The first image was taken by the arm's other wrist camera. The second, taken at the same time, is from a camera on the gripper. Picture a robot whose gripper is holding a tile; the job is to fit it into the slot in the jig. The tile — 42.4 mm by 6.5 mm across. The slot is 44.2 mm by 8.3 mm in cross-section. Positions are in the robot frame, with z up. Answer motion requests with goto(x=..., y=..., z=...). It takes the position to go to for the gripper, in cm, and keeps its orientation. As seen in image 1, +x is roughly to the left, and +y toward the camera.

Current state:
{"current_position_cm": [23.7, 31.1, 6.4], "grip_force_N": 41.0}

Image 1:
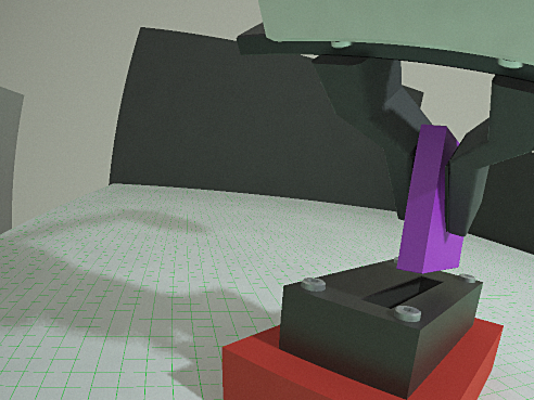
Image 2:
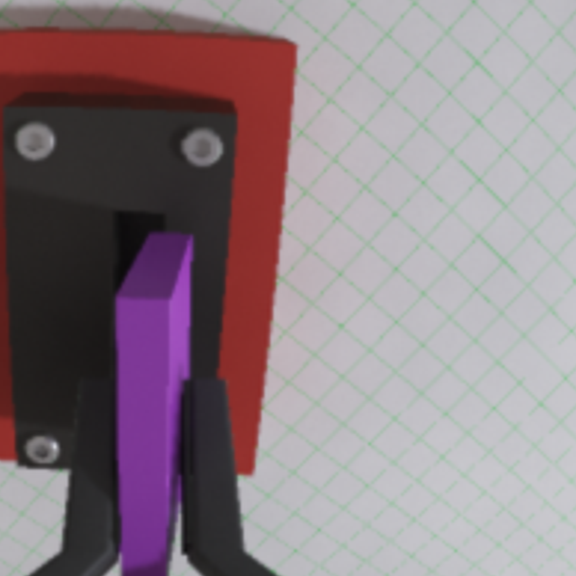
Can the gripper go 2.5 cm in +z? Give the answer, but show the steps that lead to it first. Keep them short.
Now at [23.7, 31.1, 6.4]
Move by [0.0, 0.0, 2.5]
x: 23.7 + 0.0 = 23.7
y: 31.1 + 0.0 = 31.1
z: 6.4 + 2.5 = 8.9
Answer: goto(x=23.7, y=31.1, z=8.9)

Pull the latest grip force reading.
41.0 N
